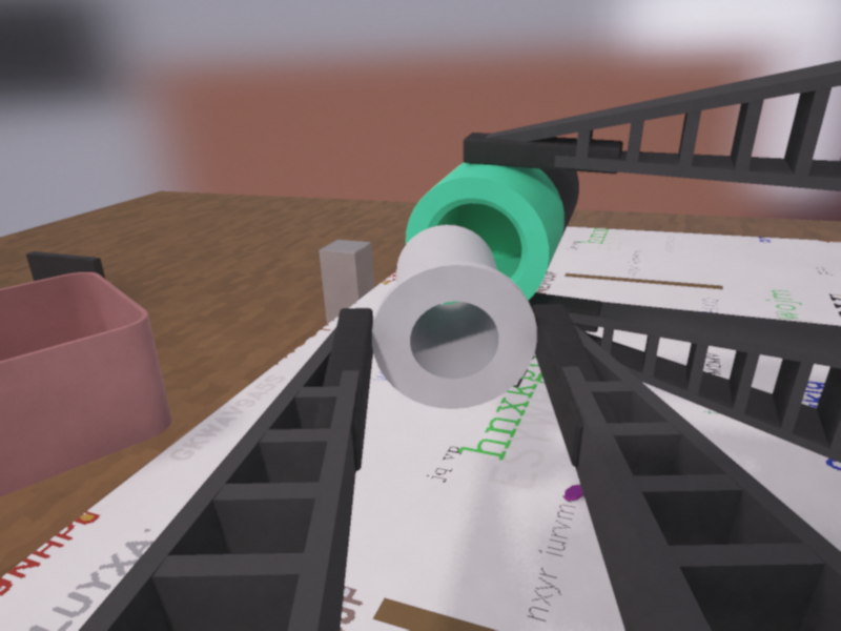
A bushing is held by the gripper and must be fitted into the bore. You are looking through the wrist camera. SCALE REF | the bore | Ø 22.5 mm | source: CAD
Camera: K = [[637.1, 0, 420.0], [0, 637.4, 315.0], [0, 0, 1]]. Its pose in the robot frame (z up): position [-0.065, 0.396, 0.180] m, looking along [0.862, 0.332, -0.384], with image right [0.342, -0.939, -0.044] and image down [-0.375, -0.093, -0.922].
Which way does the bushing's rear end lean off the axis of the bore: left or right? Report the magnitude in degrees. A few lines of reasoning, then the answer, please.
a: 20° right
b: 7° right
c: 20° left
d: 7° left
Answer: Leading end at (446, 272)
30 mm back along its center line: (453, 337)
If it were straight, that would be at (397, 333)
The difference has a component of 54.1 px right
At about 5.17 px/mm, that's 54.1 / 5.17 = 10.5 mm
Its rear end leans asin(10.5 / 30) = 20° that way, so its leading end points left
Answer: a
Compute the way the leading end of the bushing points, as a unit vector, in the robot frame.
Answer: [0.93, 0.35, 0.08]
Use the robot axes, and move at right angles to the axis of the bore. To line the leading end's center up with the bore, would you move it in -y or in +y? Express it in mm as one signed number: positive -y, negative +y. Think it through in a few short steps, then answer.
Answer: Move right ≈ 2.6 mm, along [0.01, -1.00, -0.07]
Move down in the image ≈ -0.1 mm, along [0.07, 0.07, -0.99]
y: 2.6 × -1.0 + -0.1 × 0.07 = -2.6 mm
Answer: 2.6
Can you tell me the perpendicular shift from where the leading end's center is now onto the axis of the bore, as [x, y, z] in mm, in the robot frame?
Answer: [0.0, -2.6, -0.1]
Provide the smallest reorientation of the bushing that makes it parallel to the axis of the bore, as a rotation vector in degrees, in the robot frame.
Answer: [1, 1, -20]
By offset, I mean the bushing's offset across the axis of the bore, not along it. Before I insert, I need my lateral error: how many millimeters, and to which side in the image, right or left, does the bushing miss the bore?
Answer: 2.6 mm, left
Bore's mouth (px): (474, 250)
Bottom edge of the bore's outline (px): (472, 291)
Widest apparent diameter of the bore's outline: 92 px
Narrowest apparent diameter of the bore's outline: 83 px
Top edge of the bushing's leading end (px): (447, 225)
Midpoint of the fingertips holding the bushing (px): (452, 324)
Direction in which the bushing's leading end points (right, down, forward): [-0.01, -0.46, 0.89]
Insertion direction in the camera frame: [0.34, -0.44, 0.83]
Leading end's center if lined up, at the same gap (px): (457, 273)
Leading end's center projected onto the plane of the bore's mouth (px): (464, 249)
